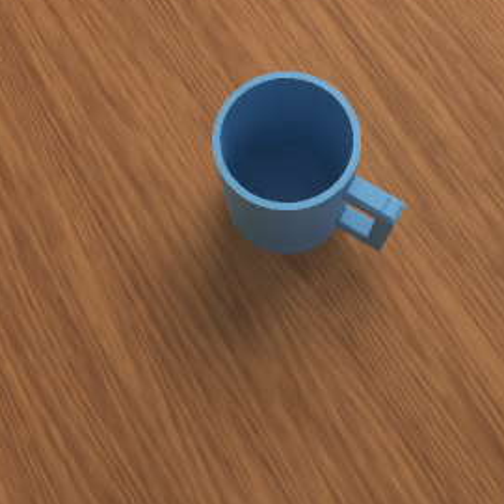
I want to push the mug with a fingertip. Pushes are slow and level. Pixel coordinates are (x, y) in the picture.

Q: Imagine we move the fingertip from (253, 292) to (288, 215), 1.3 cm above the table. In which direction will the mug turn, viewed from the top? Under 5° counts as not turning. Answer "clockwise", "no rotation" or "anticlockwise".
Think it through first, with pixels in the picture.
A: In the picture, it goes mostly up.
The center of mass is at (296, 179). Projected to the push's height, it's at (296, 194).
The push's line passes through the center of mass.
Pushing up, through the center of mass, slides it with almost no turn.
Answer: no rotation
